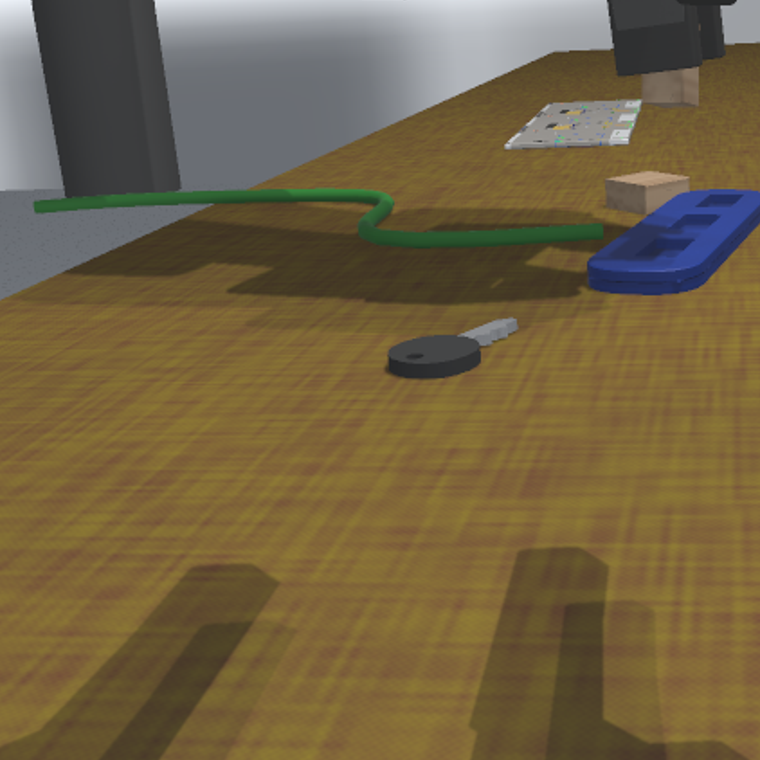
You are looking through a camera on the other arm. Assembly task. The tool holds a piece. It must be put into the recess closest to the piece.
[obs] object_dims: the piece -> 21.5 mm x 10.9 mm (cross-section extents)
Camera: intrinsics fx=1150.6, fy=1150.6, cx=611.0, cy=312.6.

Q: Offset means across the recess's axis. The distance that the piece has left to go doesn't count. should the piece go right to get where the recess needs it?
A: no
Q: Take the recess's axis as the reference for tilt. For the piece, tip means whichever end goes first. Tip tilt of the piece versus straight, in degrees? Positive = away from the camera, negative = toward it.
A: -10°
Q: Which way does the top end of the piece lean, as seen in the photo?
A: Right
